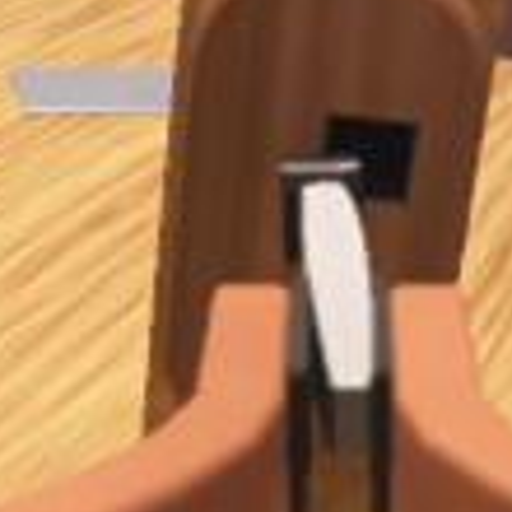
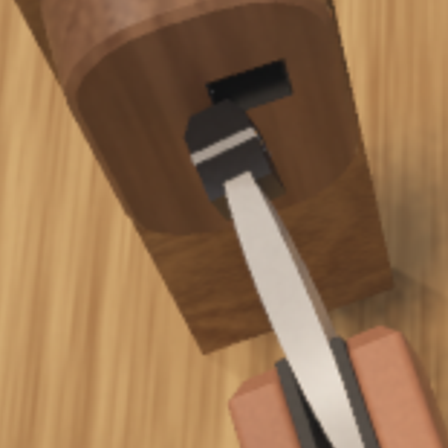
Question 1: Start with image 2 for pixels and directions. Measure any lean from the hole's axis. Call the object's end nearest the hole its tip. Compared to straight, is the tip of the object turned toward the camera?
Yes

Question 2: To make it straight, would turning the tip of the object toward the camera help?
No

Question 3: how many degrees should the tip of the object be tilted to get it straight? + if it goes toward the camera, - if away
-2.2°

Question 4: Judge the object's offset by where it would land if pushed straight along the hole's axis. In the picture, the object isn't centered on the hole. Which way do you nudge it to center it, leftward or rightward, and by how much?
Rightward, 4.4 mm

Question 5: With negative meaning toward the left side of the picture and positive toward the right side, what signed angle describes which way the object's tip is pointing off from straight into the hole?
-4.5°

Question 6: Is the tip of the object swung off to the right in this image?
No.

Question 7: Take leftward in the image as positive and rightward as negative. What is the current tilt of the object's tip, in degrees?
4.5°

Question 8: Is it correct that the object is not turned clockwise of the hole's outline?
Yes

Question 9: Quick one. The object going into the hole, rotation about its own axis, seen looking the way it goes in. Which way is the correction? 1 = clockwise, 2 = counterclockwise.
1

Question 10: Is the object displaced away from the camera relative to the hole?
Yes
